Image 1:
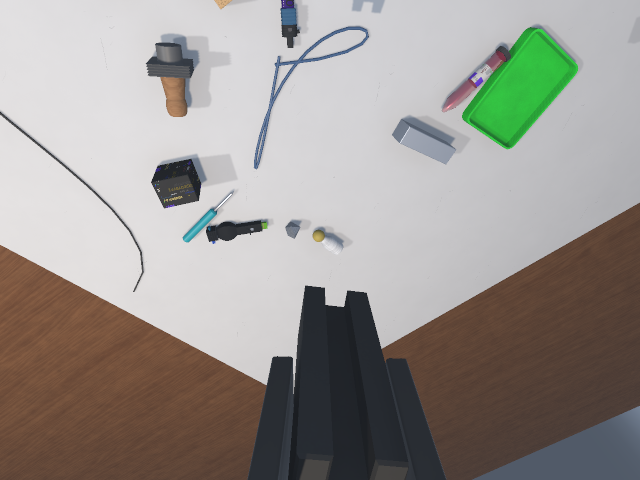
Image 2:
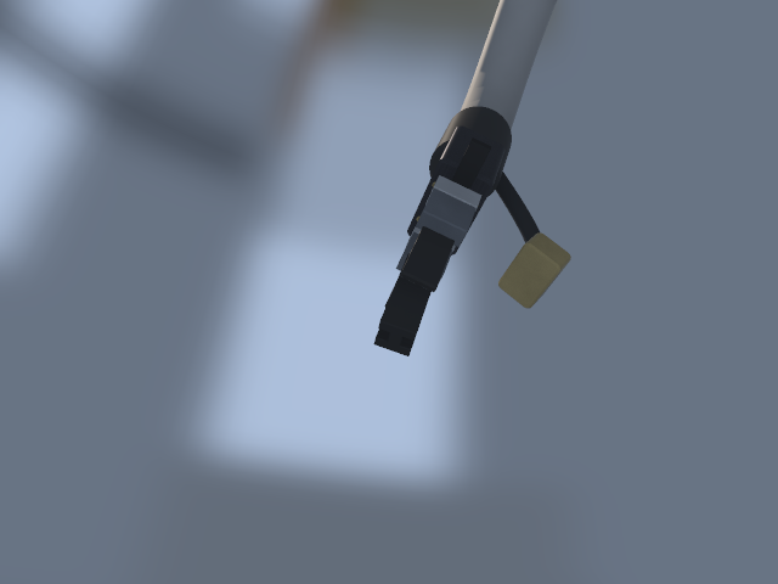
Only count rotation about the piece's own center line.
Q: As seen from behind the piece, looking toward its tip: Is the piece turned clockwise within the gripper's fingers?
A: yes
